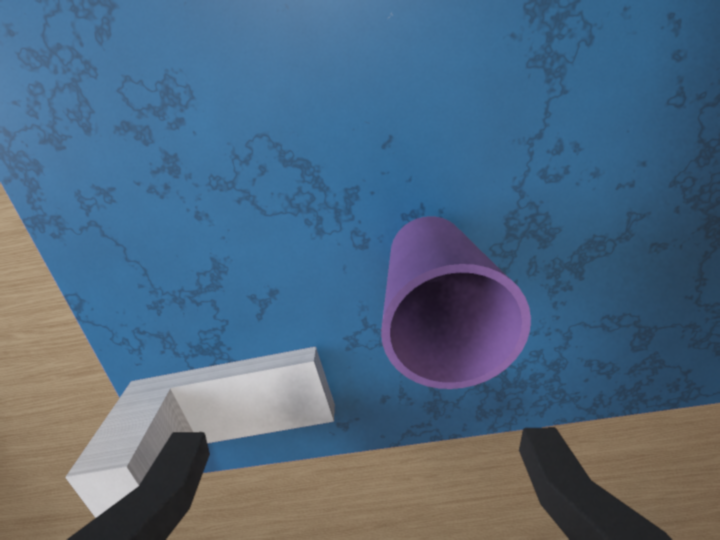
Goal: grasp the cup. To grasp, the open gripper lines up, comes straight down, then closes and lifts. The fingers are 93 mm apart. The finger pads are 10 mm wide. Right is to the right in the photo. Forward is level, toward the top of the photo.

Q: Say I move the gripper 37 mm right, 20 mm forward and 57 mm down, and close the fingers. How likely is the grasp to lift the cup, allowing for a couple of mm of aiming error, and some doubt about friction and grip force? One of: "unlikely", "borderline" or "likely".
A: borderline

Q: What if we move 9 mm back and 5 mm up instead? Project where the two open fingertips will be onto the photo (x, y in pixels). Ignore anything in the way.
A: (207, 480) and (521, 476)

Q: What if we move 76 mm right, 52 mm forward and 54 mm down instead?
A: (447, 216) and (709, 212)

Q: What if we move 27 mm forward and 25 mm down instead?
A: (219, 320) and (508, 317)

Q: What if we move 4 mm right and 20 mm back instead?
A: (229, 489) and (522, 485)
